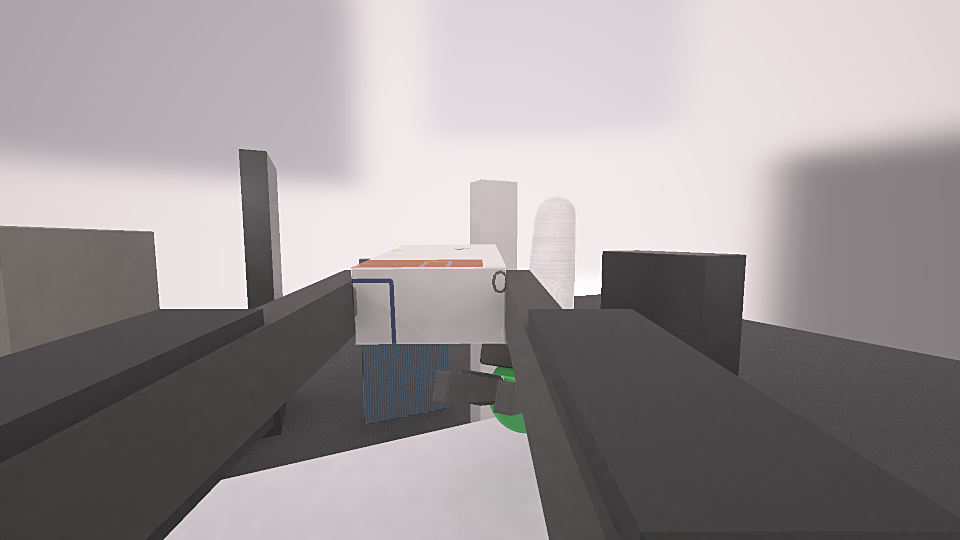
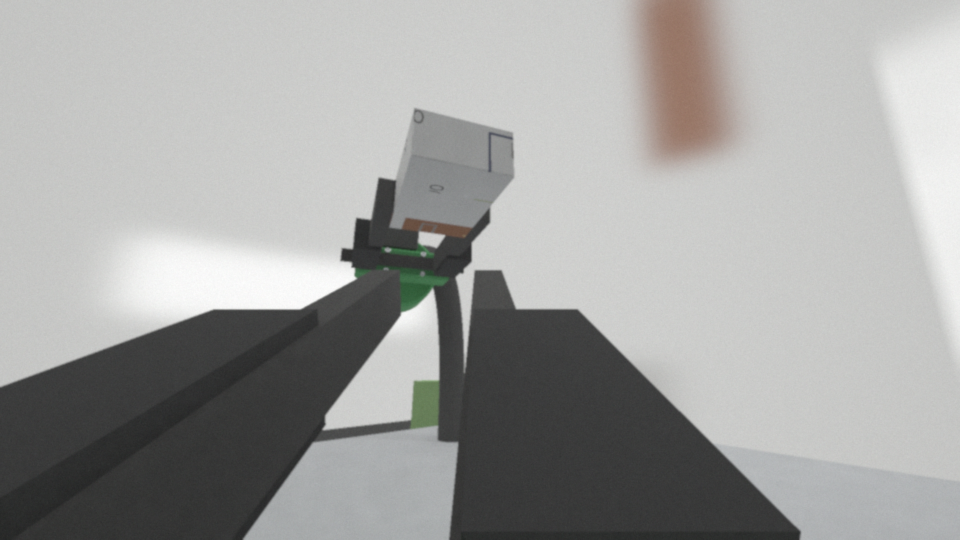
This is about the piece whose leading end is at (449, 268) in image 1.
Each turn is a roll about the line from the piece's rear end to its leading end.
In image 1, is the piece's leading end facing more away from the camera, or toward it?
Away

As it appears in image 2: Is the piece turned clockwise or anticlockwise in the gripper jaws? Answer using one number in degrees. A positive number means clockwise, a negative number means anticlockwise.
0.4
